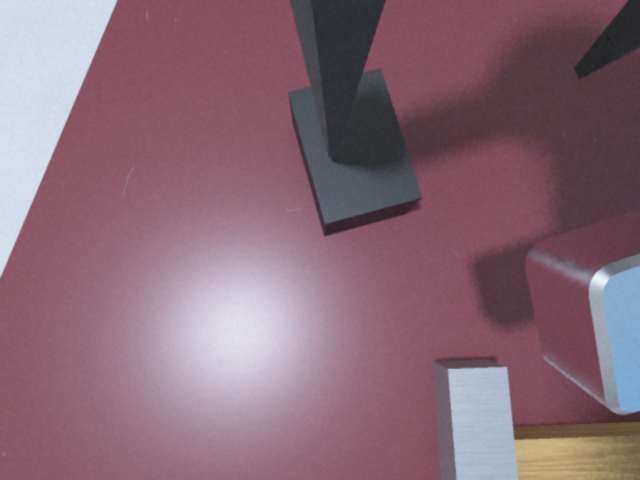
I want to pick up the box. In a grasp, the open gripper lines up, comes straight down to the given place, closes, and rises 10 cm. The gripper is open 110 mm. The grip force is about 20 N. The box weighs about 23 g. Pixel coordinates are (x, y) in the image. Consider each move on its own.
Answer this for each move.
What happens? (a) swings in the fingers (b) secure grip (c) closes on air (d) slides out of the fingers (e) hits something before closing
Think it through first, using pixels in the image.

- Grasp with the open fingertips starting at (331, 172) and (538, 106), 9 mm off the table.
Way in: a finger hits the box at (335, 159).
Answer: e

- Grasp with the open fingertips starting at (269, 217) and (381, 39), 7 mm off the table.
Way in: clear.
The fingers overlap it by 27 mm from their tips.
They meet a corner or a slope.
That's too steep for friction to hold.
Answer: d

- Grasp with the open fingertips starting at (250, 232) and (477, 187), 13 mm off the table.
Way in: clear.
The fingers overlap it by 21 mm from their tips.
Width at the pads: 42 mm
Once gripped, the pads press on it head-on.
Weight: about 23 g
Center of mass: (350, 157), 25 mm horizontally from the middle of where it's gripped
The pads can hold that.
Answer: b

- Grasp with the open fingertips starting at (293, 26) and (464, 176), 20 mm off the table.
Way in: clear.
The fingers overlap it by 14 mm from their tips.
They meet a corner or a slope.
That's too steep for friction to hold.
Answer: d
